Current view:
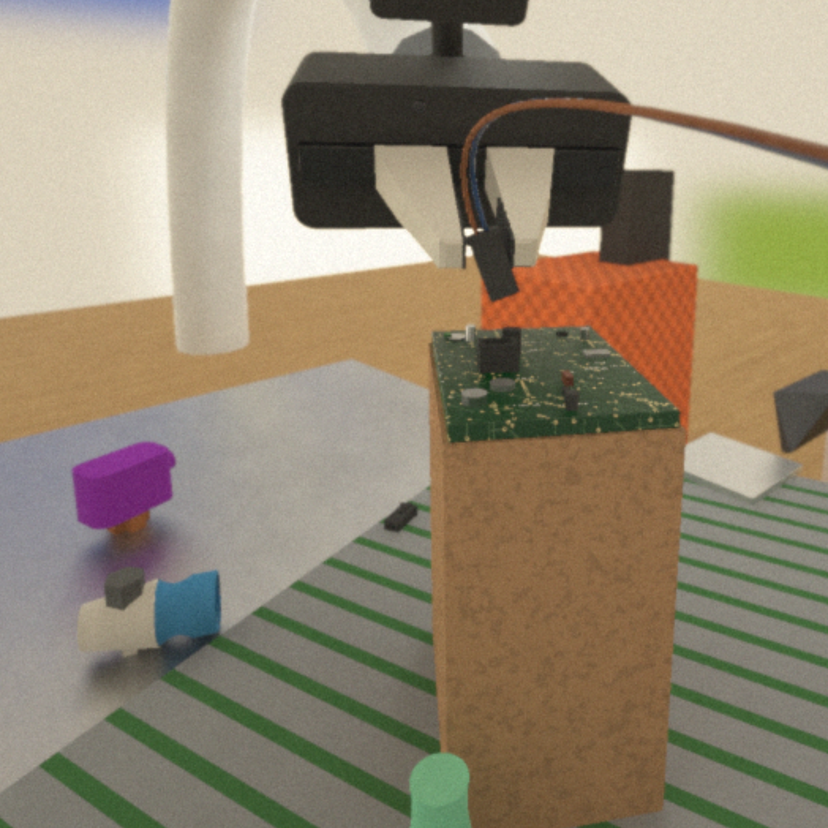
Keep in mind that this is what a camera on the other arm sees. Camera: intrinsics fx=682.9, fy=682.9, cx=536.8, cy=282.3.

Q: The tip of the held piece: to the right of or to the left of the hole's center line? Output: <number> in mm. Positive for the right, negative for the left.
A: 2.0

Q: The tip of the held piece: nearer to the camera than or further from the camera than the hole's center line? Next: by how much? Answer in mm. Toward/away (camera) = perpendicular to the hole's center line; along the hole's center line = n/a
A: 15.2 mm nearer

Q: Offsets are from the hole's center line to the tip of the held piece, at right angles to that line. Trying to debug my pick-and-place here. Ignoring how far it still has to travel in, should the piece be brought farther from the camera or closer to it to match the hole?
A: Farther

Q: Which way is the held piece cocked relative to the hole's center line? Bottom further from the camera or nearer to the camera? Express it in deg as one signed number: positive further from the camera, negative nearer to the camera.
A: 4

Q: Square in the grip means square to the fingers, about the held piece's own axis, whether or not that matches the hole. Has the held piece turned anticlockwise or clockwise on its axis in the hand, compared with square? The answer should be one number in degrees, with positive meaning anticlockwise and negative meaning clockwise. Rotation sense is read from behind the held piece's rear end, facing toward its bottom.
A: 0

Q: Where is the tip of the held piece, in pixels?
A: (504, 295)

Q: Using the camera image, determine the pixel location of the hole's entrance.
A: (497, 341)

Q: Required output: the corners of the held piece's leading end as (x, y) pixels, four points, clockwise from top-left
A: (489, 299), (517, 288), (520, 292), (491, 303)

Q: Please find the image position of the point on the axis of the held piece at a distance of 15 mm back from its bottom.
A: (487, 249)

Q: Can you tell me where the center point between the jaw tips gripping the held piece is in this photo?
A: (488, 254)

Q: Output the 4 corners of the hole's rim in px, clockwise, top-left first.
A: (482, 339), (510, 338), (513, 342), (484, 344)

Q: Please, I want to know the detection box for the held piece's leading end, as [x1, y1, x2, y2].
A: [489, 288, 520, 303]

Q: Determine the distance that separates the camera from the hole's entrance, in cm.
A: 22.3 cm

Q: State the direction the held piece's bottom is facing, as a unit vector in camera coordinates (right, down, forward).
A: [0.32, 0.91, 0.27]

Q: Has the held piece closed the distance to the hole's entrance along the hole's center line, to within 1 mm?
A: No

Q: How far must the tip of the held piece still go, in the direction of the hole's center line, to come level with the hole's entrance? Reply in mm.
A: 18.3 mm

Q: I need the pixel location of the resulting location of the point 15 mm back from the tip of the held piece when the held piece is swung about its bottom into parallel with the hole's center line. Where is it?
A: (505, 245)

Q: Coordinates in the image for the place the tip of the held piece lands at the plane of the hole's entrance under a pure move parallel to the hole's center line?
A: (504, 354)
